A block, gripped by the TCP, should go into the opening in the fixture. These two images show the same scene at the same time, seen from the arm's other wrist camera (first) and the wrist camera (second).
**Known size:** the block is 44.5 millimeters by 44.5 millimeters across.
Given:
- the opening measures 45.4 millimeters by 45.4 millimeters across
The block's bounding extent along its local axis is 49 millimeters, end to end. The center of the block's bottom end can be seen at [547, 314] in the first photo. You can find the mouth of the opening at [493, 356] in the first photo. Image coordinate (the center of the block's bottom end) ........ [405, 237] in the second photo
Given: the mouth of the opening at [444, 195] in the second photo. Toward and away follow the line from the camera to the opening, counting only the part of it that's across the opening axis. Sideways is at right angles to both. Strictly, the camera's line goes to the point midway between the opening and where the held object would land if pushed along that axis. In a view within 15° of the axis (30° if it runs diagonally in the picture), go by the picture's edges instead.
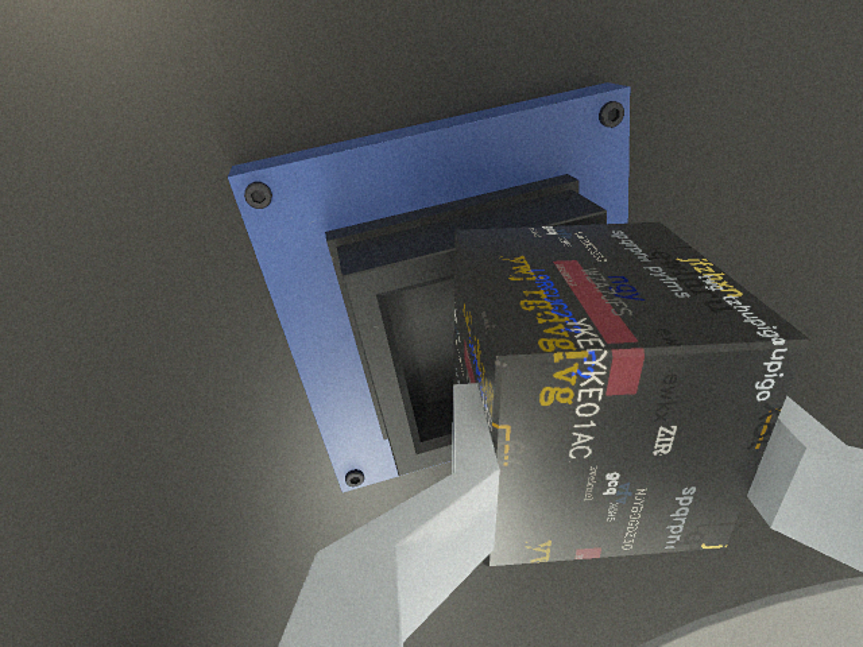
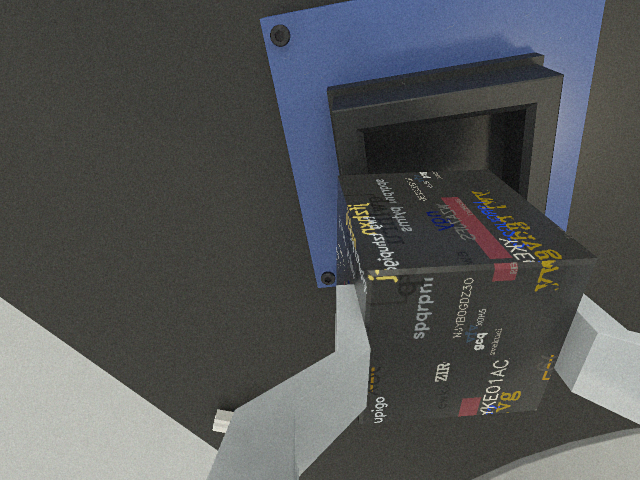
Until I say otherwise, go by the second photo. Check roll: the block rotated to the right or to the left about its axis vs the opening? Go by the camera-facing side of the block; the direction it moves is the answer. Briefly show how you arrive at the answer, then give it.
Across its leading end, its midline runs from [339, 240] to [471, 234]
Matched to the opening, that would run from [339, 249] to [472, 225]
So it's rolled about 9° to the right
=> Right
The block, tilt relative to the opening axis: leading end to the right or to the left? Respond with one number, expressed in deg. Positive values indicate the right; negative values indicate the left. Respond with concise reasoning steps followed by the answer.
Leading end at [405, 237]
30 mm back along its center line: [436, 296]
If it were straight, that would be at [419, 298]
The difference has a component of 16.4 px to the right
At about 4.0 px/mm, that's 16.4 / 4.0 = 4.1 mm
Its back end leans asin(4.1 / 30) = 8° that way, so its leading end points to the left
=> -8
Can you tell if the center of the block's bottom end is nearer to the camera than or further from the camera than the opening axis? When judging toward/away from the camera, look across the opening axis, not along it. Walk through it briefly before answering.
The second photo: leading end at [405, 237], opening at [444, 195]
The first photo: leading end at [547, 314], opening at [493, 356]
Let g be the gap along the axis, d the offset away from the second photo's camera, and s the offset to the right in the second photo
s ≈ -15.3 mm
In the second photo it looks 7.0 mm out along the axis: 0.48 g + 0.87 d + 0.11 s = 7.0
In the first photo it looks -1.9 mm out along the axis: 0.6 g - 0.79 d - 0.07 s = -1.9
Solving: g = 4.7 mm, d = 7.4 mm
=> Further
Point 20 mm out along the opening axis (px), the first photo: [522, 403]
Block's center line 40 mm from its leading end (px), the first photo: [608, 428]
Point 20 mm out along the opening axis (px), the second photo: [459, 228]
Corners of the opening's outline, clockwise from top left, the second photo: [363, 135], [529, 110], [515, 248], [378, 262]
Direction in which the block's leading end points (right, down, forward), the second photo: [-0.08, -0.50, 0.86]
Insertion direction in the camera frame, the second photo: [0.06, -0.53, 0.85]
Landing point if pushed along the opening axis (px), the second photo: [404, 230]
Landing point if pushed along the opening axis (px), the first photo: [540, 306]
